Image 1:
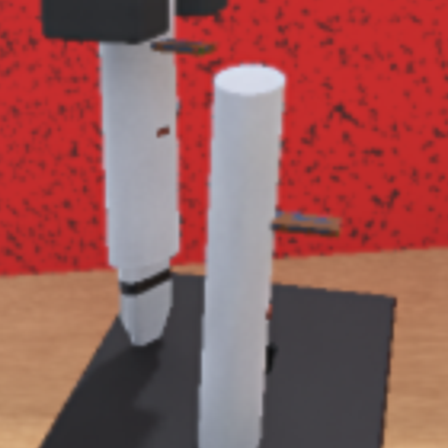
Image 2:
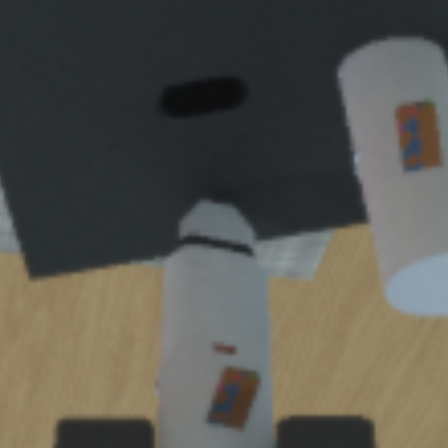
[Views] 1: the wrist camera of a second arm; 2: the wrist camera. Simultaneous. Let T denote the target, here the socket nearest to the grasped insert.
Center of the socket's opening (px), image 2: (203, 99)
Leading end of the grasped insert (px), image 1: (147, 339)
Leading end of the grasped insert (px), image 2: (216, 209)

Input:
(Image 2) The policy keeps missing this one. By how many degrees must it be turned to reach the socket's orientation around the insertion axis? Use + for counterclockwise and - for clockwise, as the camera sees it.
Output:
24°
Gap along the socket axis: 0.2 mm

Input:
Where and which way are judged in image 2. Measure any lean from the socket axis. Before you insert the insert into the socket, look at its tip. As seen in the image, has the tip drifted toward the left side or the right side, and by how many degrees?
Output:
The right side, 2 degrees

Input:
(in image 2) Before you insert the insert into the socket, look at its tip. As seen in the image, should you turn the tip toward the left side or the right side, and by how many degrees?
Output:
The left side, 2 degrees
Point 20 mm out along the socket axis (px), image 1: (265, 203)
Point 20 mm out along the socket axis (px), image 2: (208, 201)
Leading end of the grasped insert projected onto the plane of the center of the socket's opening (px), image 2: (216, 208)

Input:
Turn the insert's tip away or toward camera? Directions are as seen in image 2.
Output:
away
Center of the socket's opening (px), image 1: (255, 357)
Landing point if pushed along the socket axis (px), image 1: (147, 340)
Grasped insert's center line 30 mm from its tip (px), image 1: (139, 100)
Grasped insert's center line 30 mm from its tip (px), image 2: (215, 397)

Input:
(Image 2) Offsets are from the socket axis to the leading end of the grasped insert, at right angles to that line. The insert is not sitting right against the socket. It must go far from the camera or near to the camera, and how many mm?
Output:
Near to the camera, by 14.0 mm.

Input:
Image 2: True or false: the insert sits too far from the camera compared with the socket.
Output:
True
